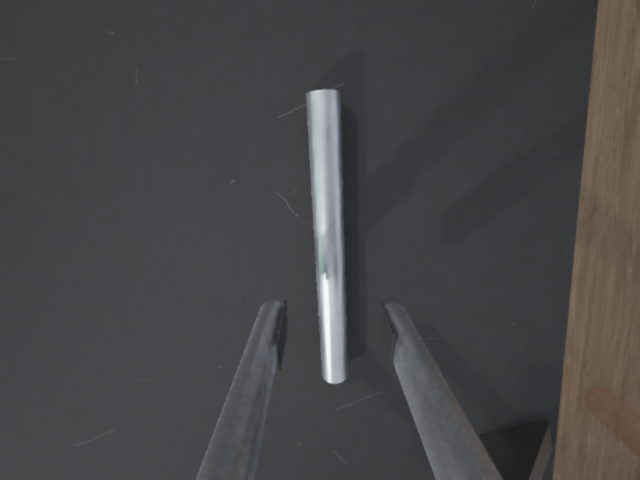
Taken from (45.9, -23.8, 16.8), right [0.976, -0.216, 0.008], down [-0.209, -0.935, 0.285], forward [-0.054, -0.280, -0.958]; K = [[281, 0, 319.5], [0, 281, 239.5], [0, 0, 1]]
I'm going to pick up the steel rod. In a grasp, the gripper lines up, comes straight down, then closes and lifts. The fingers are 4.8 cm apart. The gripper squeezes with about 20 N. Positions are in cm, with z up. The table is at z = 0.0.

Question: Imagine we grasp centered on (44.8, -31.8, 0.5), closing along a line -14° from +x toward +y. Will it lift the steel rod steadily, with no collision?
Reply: Yes
